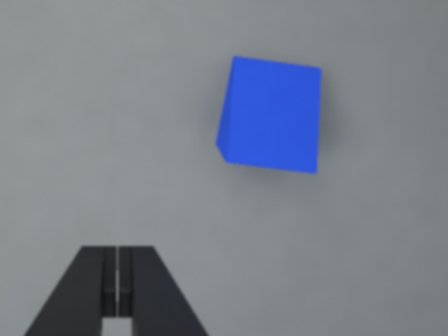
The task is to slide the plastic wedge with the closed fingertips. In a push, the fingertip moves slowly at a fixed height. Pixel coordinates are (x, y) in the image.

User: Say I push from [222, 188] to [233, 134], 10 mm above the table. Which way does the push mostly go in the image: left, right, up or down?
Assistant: up

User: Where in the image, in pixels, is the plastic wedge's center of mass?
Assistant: [268, 123]

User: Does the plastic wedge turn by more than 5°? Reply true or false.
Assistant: true
